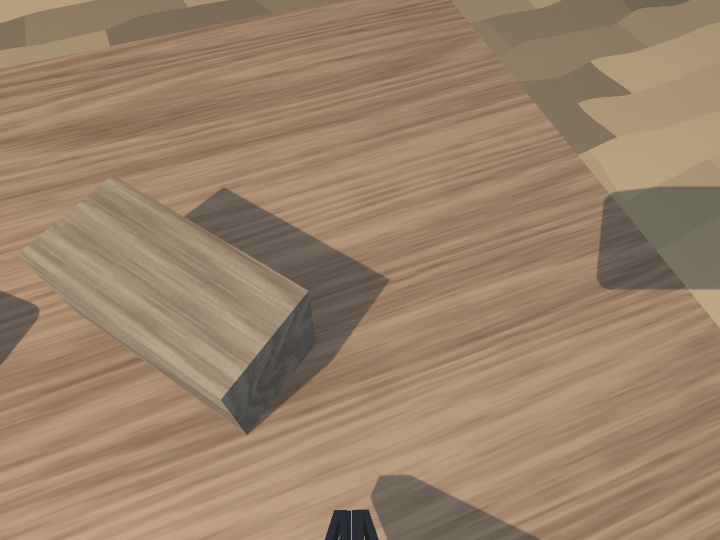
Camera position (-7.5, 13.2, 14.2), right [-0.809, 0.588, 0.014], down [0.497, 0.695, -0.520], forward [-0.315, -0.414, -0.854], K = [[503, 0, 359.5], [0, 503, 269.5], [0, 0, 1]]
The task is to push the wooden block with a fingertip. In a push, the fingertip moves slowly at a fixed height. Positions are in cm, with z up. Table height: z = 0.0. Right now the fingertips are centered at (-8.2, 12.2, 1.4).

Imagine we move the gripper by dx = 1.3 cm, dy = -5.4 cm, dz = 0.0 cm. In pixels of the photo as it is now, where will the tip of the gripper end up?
(194, 366)

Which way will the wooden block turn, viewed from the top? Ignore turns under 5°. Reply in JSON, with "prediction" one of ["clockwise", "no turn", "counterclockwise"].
{"prediction": "clockwise"}
